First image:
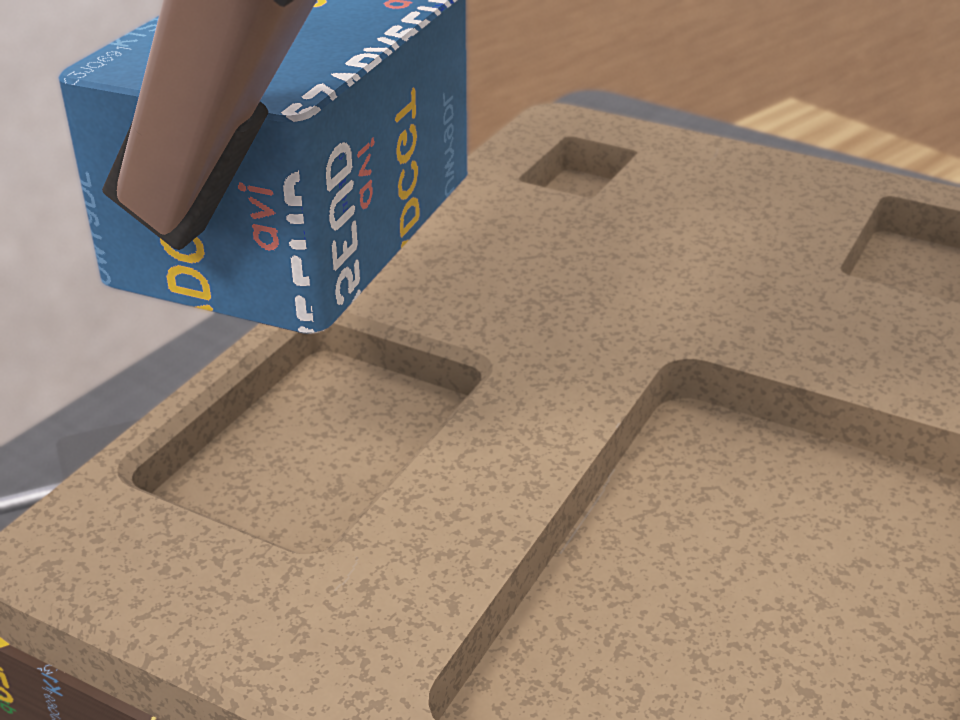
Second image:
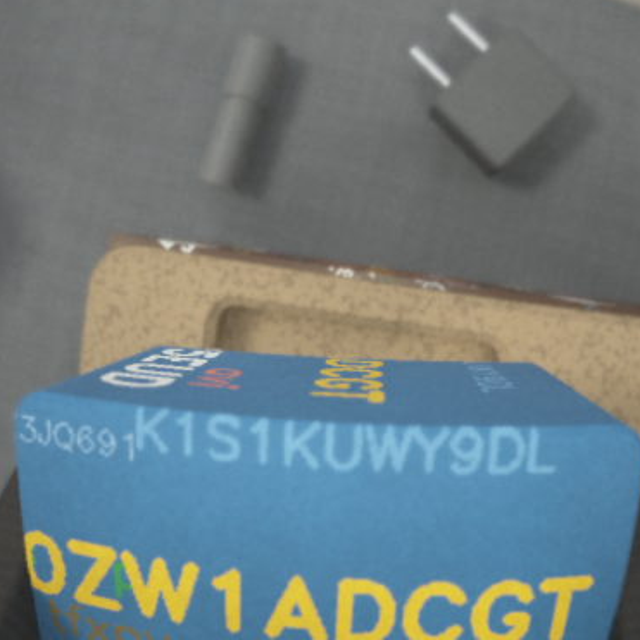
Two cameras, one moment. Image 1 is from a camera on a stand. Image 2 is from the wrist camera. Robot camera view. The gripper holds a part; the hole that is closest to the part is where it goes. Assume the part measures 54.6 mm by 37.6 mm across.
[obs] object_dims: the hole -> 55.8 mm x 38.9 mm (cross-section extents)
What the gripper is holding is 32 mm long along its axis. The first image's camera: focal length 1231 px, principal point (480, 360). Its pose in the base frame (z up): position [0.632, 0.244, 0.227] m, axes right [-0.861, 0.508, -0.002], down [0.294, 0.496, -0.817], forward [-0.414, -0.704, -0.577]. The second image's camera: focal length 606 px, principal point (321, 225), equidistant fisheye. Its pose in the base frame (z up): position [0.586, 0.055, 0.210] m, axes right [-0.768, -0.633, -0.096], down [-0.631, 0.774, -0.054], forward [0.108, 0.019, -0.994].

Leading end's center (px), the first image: (297, 224)

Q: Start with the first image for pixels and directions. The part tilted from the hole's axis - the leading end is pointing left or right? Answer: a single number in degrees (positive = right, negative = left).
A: 0

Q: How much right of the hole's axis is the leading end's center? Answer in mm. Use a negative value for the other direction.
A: 0.2
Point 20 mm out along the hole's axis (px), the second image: (337, 456)

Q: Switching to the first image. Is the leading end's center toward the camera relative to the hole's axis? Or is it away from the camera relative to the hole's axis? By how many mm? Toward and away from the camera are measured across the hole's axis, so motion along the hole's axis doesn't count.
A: 1.2 mm away

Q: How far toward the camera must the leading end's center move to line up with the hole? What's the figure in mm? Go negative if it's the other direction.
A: 1.2
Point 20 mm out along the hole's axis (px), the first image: (305, 318)
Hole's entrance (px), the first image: (315, 414)
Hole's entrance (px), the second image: (344, 423)

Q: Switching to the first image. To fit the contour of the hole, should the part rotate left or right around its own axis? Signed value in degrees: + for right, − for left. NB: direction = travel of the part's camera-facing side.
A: -6

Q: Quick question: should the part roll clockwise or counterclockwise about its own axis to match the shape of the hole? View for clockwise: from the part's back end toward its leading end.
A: Clockwise
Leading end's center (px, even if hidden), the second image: (336, 492)
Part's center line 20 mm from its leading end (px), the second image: (322, 561)
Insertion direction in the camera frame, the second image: [0.10, 0.05, 0.99]
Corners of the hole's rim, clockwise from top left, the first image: (119, 471), (314, 308), (489, 363), (316, 551)
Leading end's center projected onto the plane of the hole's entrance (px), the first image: (315, 410)
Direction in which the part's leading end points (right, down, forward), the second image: [0.10, 0.05, 0.99]
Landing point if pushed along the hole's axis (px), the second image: (350, 421)
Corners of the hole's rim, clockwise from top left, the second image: (217, 302), (504, 345), (466, 530), (194, 486)
